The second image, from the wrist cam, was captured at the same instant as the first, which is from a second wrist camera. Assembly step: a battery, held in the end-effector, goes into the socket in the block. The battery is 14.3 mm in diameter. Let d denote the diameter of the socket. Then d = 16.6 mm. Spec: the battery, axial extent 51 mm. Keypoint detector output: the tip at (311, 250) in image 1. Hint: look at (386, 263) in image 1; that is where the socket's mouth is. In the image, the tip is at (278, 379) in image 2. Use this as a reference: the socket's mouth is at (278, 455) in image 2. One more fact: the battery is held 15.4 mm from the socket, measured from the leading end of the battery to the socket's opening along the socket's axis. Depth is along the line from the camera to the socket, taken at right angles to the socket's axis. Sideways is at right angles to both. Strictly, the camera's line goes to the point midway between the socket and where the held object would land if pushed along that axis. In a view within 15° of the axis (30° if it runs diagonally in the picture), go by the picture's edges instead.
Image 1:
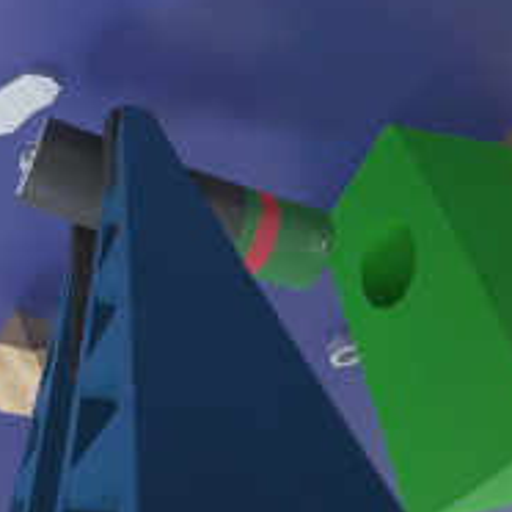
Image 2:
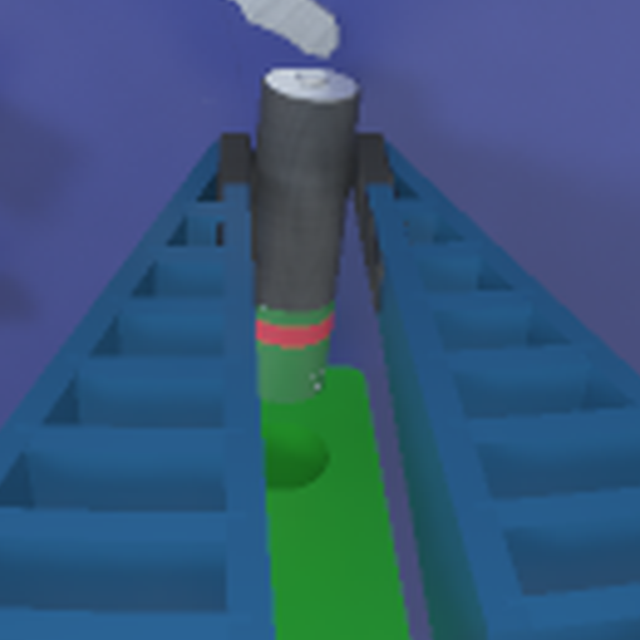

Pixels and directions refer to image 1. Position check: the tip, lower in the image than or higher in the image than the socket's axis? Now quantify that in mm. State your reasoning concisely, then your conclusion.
Tip at (311, 250), socket at (386, 263)
Gap along the axis ≈ 15.4 mm
Pushed straight in, it lands at (384, 257)
Its miss has a component of 6.1 px up in the image
Scale that way ≈ 5.51 px/mm
Offset = 6.1 / 5.51 = 1.1 mm
Answer: 1.1 mm higher
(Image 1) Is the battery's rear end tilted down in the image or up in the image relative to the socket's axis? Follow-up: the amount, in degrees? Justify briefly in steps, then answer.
Tip at (311, 250)
50 mm back along its center line: (30, 157)
If it were straight, that would be at (18, 199)
The difference has a component of 44.1 px up in the image
At about 6.45 px/mm, that's 44.1 / 6.45 = 6.8 mm
Its rear end leans asin(6.8 / 50) = 8° that way, so its tip points down in the image
Answer: 8° up
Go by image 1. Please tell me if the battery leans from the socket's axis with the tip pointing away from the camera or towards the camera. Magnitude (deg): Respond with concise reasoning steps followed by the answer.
If it were straight, the battery would be seen about 60° from end-on
It's seen about 61° from end-on
Its rear end leans 61 - 60 = 1° away from the camera, so its tip points towards the camera
Answer: 1° towards
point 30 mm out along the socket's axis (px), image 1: (236, 247)
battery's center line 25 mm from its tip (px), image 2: (294, 240)
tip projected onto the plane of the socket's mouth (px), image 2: (278, 449)
